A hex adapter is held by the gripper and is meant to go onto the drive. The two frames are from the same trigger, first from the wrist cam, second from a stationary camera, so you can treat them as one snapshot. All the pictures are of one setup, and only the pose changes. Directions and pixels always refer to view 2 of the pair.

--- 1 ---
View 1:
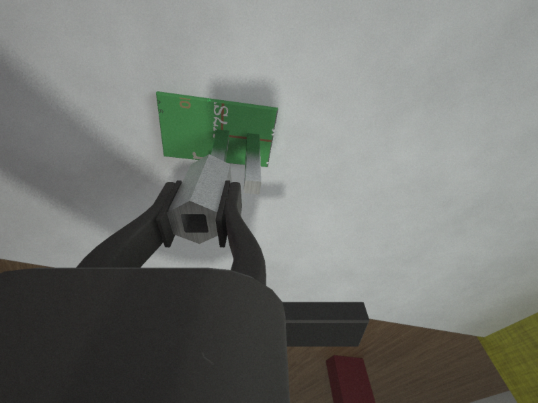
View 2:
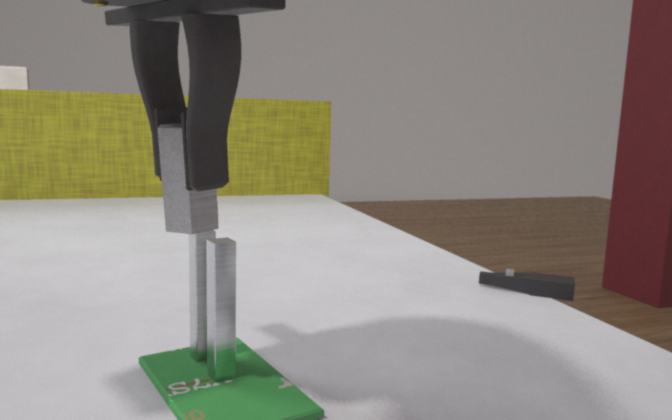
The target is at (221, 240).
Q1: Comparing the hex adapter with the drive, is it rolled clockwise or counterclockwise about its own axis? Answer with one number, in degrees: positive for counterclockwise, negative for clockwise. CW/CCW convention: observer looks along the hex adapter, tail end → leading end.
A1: 8.6
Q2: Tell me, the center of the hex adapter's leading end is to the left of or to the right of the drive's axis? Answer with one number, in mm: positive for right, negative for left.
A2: -11.0
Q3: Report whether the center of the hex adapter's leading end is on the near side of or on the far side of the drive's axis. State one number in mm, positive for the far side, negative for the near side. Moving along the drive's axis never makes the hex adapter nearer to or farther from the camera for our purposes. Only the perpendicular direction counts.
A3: -4.1
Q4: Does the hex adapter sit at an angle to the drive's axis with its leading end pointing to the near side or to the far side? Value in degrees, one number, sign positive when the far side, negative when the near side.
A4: 4.4

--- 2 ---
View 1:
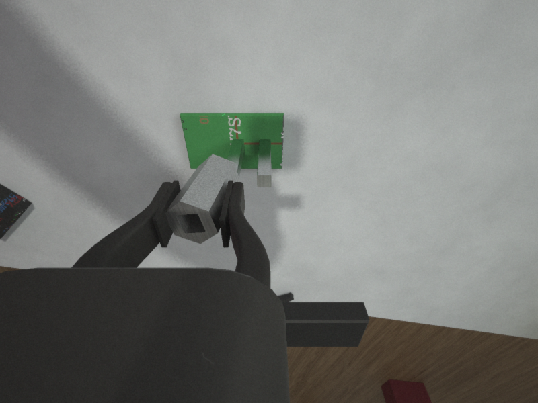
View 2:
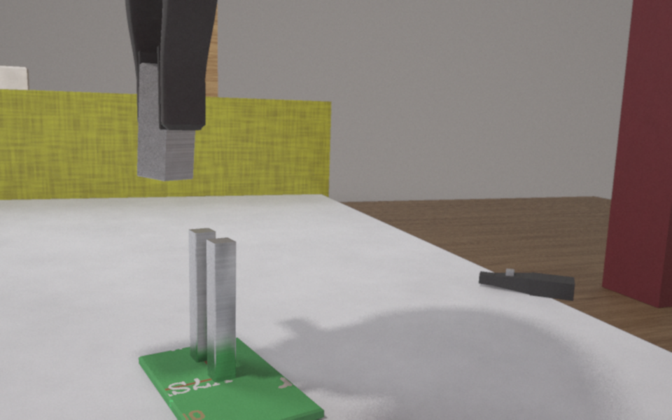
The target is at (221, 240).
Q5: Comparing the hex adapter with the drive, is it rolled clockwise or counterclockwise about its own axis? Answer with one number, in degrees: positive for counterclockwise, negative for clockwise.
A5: 11.2
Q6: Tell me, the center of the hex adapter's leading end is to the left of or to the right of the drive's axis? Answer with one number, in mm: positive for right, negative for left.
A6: -20.9
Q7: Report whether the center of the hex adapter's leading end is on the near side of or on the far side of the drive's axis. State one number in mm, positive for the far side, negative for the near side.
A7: -7.4
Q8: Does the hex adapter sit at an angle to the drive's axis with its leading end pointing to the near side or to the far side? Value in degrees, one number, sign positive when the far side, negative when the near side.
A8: 7.6
